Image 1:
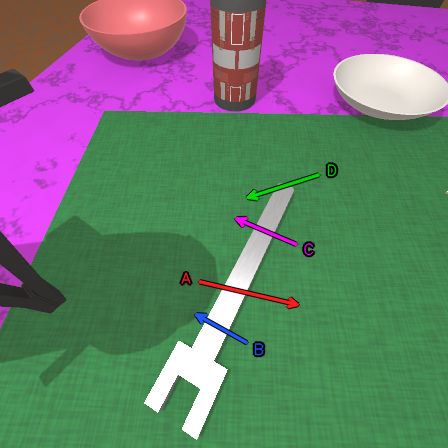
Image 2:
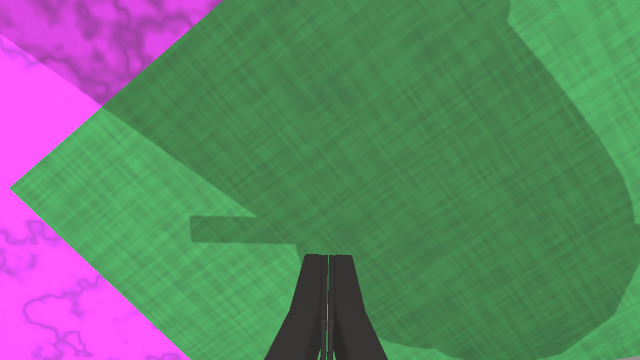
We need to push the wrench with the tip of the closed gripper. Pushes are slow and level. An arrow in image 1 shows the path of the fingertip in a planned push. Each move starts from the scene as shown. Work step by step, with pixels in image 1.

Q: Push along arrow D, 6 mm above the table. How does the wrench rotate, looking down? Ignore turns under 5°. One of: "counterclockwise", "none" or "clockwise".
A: Center of mass: (236, 286)
Path: (318, 175) to (248, 197)
Looking along the push, its line passes 88 mm right of the center of mass.
Pushing on the right turns it counterclockwise.
Answer: counterclockwise

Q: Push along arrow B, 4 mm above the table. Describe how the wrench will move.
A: Center of mass: (236, 286)
Path: (246, 342) to (196, 314)
Looking along the push, its line passes 37 mm left of the center of mass.
Pushing on the left turns it clockwise.
Answer: It slides, and turns clockwise by about 15° (seen from above).
